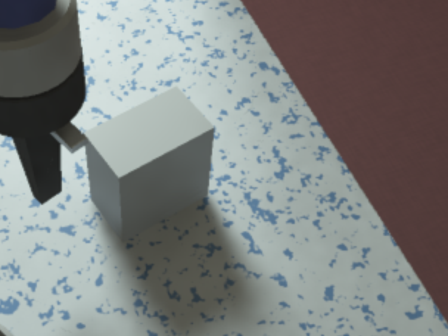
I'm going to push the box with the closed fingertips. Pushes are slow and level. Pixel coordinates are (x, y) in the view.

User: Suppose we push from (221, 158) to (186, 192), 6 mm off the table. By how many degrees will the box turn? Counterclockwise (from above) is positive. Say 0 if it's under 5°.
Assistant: -11
